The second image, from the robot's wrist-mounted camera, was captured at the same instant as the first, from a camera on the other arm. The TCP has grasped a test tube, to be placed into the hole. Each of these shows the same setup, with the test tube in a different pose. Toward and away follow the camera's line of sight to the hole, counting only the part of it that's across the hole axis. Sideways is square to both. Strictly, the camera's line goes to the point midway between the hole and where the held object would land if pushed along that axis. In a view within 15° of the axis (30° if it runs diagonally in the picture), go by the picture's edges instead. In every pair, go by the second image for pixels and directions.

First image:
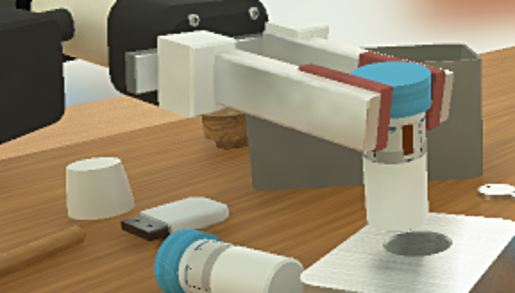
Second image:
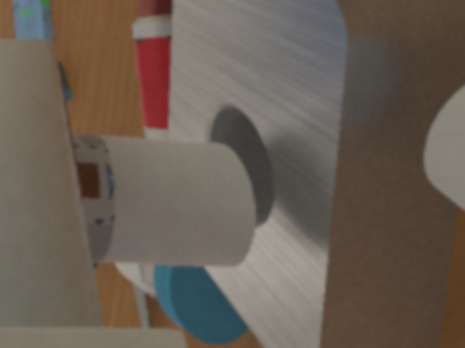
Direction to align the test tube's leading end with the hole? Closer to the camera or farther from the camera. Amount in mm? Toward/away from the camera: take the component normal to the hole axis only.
Farther, 6.2 mm

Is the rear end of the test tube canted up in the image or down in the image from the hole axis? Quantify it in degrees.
Up, 9.3°

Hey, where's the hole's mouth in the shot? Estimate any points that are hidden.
[236, 163]

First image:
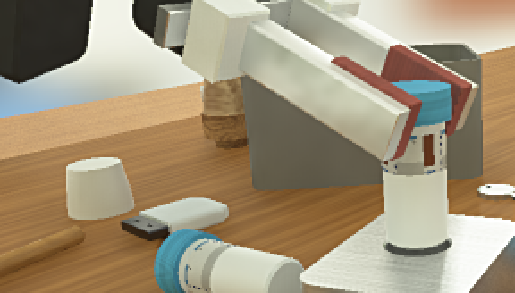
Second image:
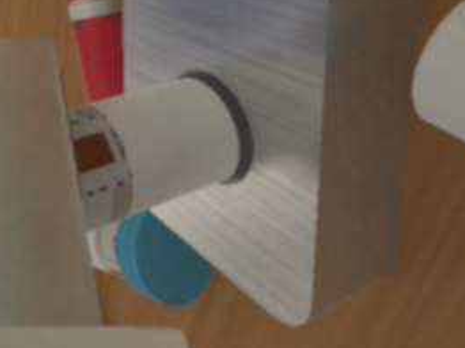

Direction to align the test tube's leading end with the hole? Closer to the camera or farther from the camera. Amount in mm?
0.0 mm

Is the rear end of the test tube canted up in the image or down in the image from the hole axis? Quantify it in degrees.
0.0°

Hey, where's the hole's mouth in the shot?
[207, 126]
